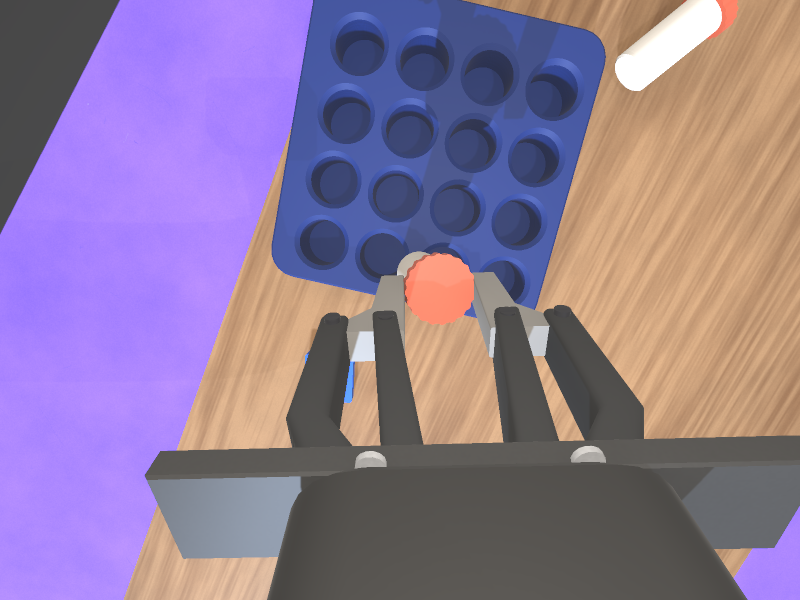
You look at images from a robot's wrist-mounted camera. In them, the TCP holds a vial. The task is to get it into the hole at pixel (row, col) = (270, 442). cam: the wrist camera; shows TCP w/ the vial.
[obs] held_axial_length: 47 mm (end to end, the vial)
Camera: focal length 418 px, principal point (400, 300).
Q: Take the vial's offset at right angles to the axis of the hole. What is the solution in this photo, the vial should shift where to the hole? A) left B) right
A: B

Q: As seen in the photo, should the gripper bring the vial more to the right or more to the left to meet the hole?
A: It should bring it more to the right.

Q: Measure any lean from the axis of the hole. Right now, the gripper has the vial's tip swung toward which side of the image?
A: Left

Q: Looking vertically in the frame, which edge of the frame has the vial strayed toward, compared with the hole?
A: The bottom edge

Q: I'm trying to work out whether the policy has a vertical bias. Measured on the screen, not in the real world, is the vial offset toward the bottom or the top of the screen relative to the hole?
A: Bottom

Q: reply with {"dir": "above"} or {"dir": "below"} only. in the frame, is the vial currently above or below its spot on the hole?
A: {"dir": "below"}
